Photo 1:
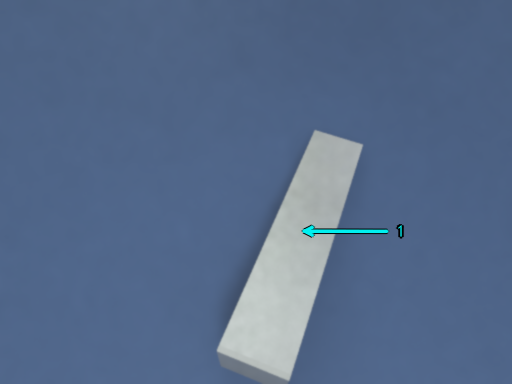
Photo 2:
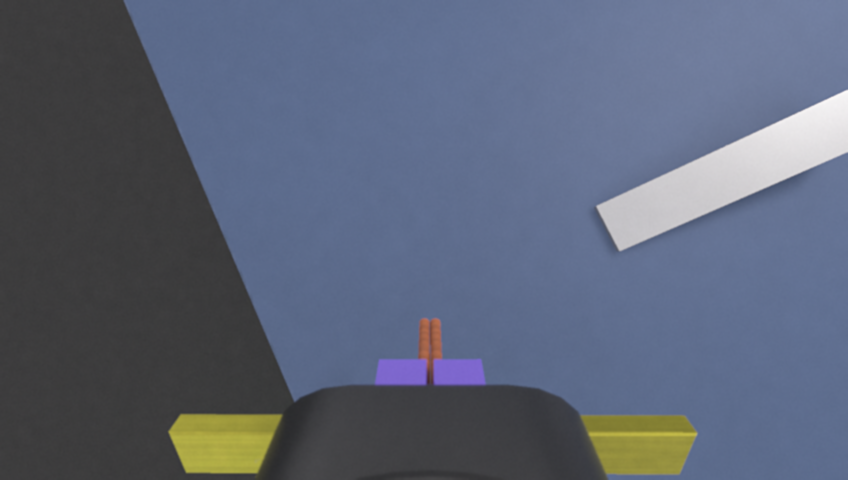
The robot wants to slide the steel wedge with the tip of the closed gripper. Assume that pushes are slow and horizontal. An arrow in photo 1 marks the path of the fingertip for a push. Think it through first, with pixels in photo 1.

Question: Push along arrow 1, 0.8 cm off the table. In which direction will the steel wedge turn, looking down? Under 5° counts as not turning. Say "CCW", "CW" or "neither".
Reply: Center of mass: (291, 266)
Path: (386, 231) to (304, 231)
Looking along the push, its line passes 1.5 cm right of the center of mass.
Pushing on the right turns it counterclockwise.
Answer: CCW
